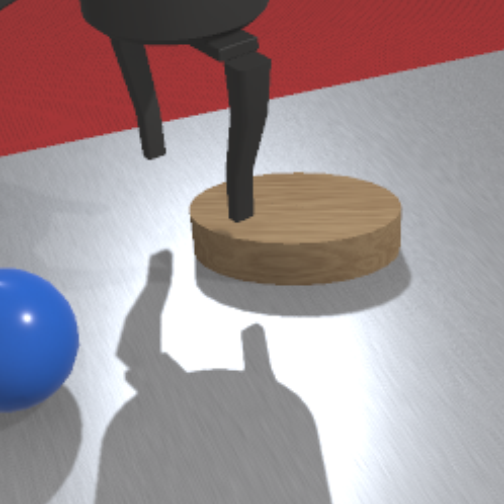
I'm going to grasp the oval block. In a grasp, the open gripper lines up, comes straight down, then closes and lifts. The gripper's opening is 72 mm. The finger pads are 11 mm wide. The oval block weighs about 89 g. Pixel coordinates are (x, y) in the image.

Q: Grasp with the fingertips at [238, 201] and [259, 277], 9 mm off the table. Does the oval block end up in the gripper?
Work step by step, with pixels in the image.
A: Way in: clear.
The fingers overlap it by 17 mm from their tips.
Width at the pads: 62 mm
Once gripped, the pads press on it about 15° from head-on.
Weight: about 89 g
Center of mass: [295, 227], 25 mm horizontally from the middle of where it's gripped
The pads can hold that.
Answer: Yes.
